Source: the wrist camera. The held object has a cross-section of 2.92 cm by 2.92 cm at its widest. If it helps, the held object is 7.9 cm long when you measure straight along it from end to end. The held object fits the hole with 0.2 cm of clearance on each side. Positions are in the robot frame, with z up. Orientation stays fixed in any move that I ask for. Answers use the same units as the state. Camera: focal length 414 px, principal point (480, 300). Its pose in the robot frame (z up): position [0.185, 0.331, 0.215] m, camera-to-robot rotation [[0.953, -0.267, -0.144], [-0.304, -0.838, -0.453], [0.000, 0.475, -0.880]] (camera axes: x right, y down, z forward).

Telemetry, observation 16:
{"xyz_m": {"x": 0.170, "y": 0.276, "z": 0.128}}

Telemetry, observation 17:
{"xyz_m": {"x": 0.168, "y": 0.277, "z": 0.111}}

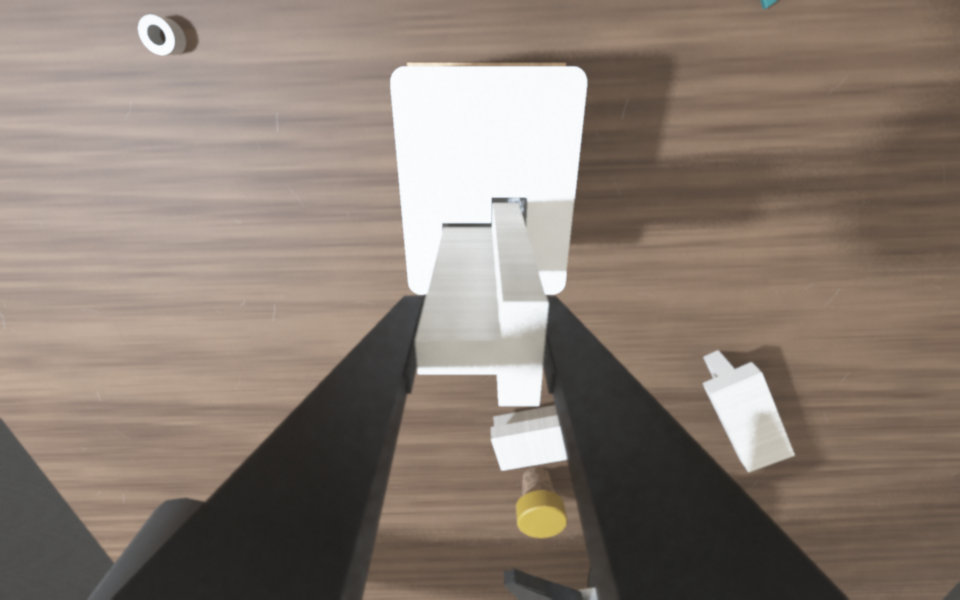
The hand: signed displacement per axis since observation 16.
{"x": -0.002, "y": 0.001, "z": -0.017}
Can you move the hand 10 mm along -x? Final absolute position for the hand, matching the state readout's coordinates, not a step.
{"x": 0.158, "y": 0.277, "z": 0.111}
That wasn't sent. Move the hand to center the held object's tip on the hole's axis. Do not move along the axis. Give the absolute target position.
{"x": 0.169, "y": 0.277, "z": 0.111}
